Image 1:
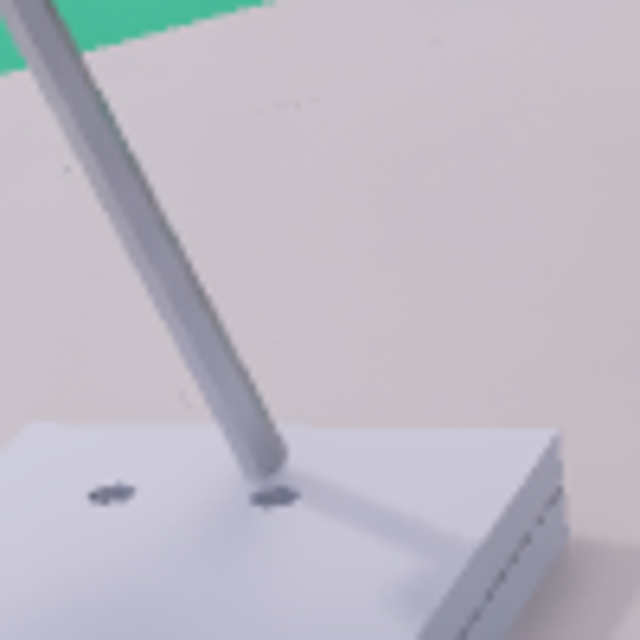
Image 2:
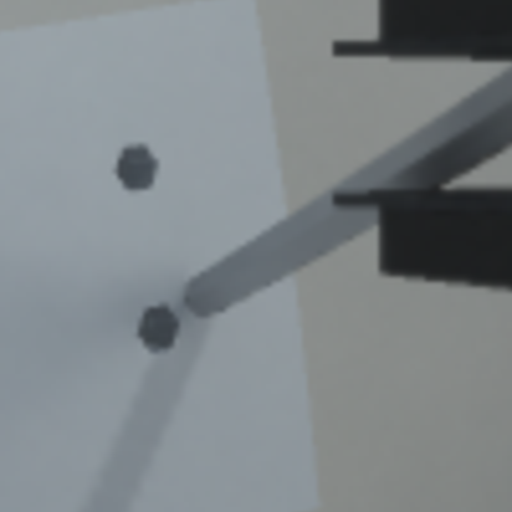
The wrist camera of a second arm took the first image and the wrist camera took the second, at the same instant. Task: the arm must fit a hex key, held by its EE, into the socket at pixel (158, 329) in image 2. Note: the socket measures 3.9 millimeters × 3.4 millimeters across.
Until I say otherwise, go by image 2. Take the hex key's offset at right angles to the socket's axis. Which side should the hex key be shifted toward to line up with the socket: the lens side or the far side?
the lens side

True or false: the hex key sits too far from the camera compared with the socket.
True

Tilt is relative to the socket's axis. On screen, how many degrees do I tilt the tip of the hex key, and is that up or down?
11°, up

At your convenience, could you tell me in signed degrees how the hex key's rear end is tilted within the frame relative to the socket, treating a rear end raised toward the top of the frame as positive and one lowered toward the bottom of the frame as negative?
+11°

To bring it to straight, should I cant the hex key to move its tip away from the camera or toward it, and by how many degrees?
Tip toward the camera, 16°

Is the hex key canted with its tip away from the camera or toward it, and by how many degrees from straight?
Tip away from the camera, 16°

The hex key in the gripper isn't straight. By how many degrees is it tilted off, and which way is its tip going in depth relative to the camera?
16°, tip away from the camera

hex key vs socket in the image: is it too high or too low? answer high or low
high

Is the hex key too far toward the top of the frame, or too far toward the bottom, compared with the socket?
Too far toward the top
